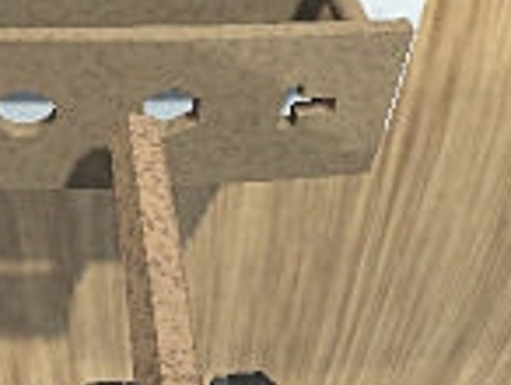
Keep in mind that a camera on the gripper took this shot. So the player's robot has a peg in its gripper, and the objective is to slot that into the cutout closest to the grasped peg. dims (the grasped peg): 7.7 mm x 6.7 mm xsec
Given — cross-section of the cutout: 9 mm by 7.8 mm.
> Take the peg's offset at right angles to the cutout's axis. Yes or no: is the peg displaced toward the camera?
Yes
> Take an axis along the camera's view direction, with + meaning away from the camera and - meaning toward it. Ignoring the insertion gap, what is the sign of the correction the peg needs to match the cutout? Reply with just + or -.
+
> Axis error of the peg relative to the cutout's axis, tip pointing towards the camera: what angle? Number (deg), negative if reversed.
0.0
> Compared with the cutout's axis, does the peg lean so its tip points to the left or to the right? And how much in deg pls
0.0°
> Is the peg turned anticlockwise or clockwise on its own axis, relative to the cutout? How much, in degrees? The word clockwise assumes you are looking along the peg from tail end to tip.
anticlockwise, 20.1°
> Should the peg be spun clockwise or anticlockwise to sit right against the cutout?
clockwise
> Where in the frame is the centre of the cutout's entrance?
(170, 113)
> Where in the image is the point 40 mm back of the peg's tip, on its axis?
(168, 376)
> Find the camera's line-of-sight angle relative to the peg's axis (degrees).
44.0°
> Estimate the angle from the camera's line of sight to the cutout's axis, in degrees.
43.2°
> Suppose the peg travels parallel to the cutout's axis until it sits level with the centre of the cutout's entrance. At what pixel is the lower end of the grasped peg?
(131, 105)
